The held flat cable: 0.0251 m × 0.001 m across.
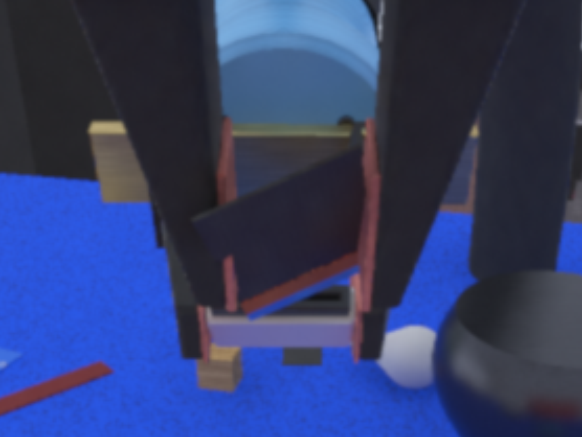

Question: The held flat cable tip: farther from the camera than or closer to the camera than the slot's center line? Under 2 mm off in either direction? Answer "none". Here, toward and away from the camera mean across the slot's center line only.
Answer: Closer
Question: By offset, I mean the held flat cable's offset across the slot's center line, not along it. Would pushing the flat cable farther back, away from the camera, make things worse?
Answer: No
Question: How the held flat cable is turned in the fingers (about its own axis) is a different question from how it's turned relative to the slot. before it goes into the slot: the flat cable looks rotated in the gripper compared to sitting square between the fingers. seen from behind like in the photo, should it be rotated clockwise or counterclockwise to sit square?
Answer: clockwise
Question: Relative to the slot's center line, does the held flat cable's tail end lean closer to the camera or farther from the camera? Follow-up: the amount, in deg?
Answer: 0.2° closer
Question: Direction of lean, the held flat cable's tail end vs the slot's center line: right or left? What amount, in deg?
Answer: 7.0° left
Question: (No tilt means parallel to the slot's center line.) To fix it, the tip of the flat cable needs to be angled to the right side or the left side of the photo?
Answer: It needs to be angled to the left side.
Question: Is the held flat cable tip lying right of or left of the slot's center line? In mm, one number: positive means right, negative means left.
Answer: 6.1
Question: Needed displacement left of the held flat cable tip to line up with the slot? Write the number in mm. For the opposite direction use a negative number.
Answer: 6.1
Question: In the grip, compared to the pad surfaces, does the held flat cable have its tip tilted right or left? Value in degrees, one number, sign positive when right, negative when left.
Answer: 7.0
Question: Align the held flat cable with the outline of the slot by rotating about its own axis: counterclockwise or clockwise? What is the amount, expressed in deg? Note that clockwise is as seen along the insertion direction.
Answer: 23.1° clockwise
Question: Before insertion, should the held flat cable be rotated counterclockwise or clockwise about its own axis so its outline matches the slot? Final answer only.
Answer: Clockwise
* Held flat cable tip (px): [311, 291]
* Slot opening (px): [280, 296]
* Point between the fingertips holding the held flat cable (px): [298, 280]
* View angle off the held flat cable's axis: 20.5°
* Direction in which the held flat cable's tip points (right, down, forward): [0.10, 0.22, 0.97]
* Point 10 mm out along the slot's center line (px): [279, 279]
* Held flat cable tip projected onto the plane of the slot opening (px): [309, 324]
